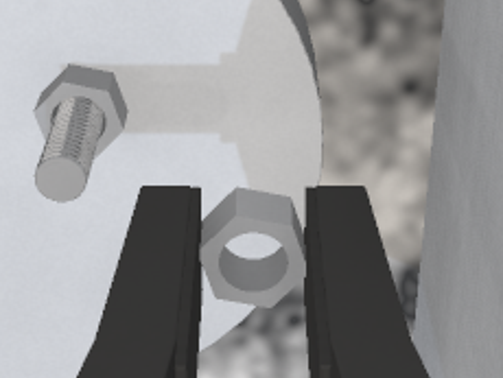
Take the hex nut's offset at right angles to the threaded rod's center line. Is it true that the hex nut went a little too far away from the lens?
No
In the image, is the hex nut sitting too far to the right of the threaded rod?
Yes
